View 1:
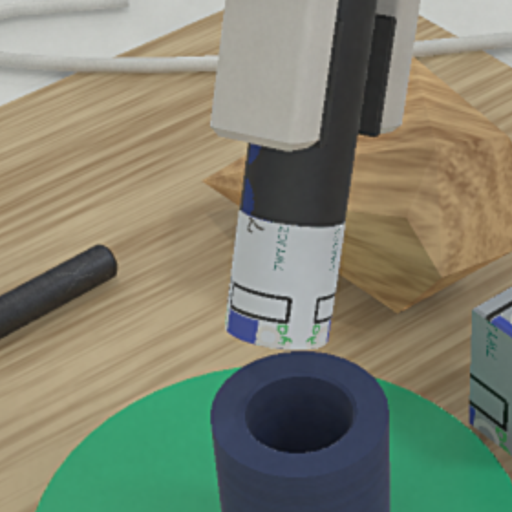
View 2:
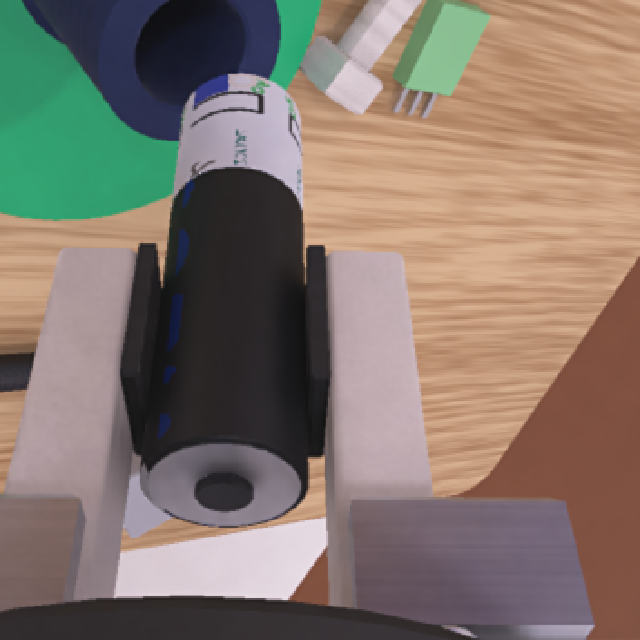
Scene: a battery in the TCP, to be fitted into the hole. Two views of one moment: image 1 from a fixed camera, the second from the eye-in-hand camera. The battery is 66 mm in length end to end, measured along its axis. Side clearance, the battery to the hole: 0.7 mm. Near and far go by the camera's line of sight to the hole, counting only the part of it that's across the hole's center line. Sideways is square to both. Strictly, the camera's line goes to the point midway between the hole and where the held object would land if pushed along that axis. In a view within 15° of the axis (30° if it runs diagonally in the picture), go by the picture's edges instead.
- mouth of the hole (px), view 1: (298, 411)
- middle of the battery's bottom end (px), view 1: (275, 335)
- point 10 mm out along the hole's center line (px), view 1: (296, 371)
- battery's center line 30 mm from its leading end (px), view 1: (298, 167)
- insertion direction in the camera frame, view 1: [0.11, 0.77, 0.63]
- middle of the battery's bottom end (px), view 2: (241, 124)
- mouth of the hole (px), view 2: (193, 53)
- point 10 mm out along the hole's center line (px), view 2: (218, 81)
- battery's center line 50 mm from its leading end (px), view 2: (229, 378)
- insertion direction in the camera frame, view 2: [-0.47, -0.63, 0.62]
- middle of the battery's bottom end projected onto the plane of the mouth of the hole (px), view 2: (195, 72)
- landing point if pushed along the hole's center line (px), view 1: (281, 405)
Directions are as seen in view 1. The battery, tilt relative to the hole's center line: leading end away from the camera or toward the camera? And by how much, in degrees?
toward, 25°
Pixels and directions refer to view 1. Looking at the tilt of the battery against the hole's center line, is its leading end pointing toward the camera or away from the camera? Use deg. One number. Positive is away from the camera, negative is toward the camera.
-25
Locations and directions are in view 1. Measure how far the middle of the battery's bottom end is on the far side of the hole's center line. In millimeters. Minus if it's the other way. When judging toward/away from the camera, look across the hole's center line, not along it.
1.7
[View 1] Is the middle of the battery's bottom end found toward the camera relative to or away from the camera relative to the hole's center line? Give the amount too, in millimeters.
away, 1.7 mm
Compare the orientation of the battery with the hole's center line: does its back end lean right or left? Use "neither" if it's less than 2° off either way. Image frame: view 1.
right
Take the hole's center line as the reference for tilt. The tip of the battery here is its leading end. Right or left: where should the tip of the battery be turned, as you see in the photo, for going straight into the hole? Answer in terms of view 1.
right
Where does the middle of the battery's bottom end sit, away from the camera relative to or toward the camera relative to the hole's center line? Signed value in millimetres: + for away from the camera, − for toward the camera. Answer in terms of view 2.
3.0
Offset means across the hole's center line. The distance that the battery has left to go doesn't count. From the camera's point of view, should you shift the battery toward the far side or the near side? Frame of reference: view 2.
The near side
